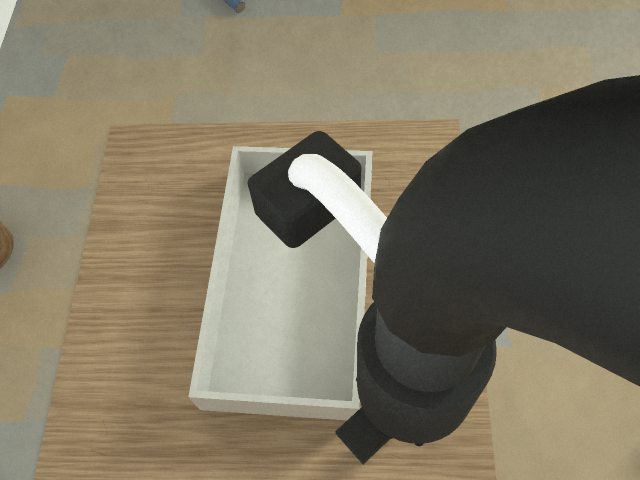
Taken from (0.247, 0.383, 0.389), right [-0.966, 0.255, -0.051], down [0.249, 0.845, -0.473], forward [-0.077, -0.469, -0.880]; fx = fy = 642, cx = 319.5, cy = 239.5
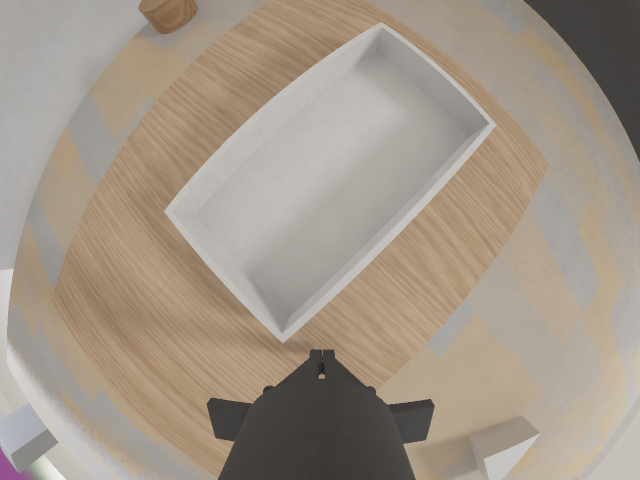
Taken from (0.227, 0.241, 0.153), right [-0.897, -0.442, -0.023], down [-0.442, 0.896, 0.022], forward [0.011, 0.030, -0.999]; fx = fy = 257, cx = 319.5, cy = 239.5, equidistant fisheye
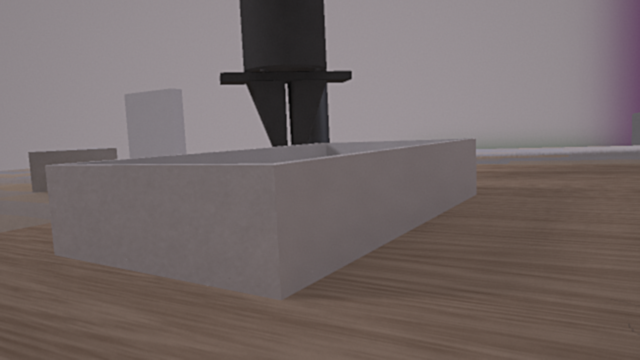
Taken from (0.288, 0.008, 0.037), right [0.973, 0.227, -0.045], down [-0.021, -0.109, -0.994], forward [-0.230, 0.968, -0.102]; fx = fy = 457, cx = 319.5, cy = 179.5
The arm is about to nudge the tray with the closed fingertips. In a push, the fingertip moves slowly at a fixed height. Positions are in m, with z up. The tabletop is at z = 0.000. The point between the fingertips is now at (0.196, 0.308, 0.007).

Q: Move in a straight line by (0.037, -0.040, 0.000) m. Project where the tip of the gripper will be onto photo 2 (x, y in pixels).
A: (295, 271)

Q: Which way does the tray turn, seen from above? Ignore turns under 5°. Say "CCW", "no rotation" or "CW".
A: CW

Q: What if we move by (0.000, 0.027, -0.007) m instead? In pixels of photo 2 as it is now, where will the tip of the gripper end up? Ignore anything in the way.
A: (304, 380)

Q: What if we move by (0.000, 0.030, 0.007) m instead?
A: (301, 395)

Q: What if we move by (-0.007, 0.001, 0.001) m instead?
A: (331, 360)
